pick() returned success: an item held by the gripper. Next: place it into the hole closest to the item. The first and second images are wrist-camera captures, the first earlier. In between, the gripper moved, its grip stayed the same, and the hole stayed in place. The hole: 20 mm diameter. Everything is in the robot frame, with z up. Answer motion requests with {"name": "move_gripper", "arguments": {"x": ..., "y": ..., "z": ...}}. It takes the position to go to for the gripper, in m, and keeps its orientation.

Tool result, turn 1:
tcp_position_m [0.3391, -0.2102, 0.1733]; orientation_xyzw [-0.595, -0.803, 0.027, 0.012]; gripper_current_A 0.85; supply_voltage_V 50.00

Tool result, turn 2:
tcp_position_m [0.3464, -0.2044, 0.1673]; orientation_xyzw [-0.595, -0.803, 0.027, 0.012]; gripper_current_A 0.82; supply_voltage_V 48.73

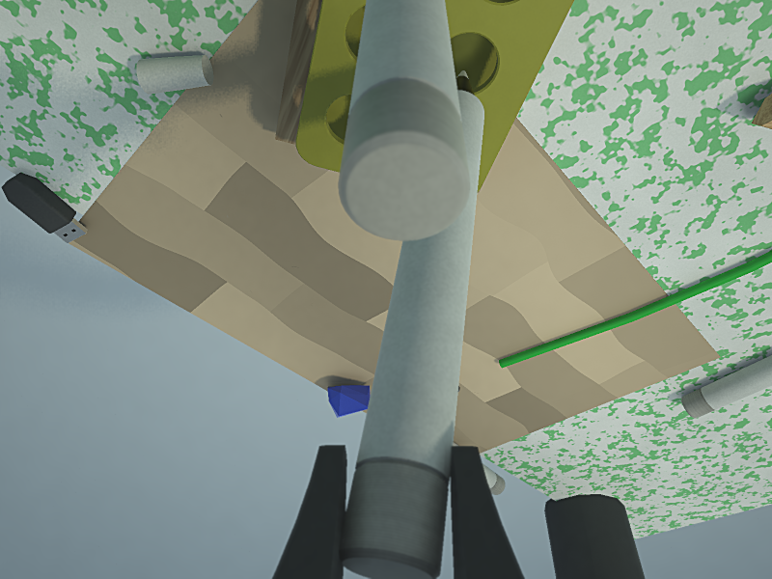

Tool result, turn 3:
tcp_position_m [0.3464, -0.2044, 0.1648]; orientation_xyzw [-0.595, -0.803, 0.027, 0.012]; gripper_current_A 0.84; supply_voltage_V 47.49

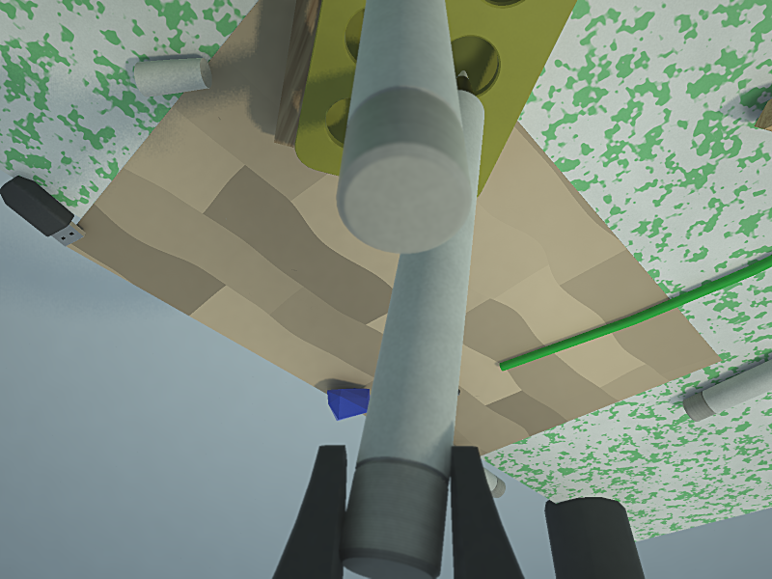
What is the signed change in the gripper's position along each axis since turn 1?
[0.0073, 0.0058, -0.0085]
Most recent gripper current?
0.84 A
